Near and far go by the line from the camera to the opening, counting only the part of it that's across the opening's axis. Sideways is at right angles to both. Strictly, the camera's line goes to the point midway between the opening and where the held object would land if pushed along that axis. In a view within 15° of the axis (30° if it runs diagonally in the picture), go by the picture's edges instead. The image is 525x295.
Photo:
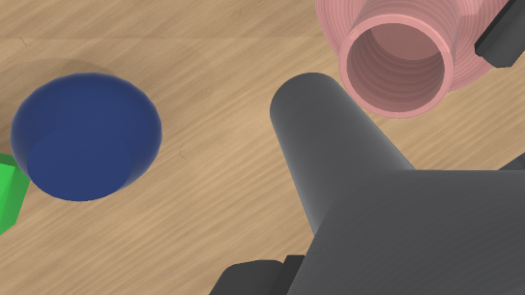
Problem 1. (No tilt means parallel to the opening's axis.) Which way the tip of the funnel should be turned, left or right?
It should be turned to the right.

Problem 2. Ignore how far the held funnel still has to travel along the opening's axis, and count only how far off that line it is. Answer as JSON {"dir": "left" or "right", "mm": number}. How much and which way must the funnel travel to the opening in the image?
{"dir": "right", "mm": 10.5}

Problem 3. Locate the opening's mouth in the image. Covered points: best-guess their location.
[395, 68]

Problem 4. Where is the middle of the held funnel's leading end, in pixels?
[308, 107]

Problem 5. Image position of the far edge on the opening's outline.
[377, 108]

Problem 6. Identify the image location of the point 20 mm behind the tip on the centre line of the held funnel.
[347, 171]

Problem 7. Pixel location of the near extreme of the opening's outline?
[414, 27]

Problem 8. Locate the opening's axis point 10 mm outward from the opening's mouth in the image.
[386, 94]

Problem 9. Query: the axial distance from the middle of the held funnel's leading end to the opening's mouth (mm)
14.5

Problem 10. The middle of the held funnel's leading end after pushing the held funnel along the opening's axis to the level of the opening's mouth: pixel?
[329, 68]
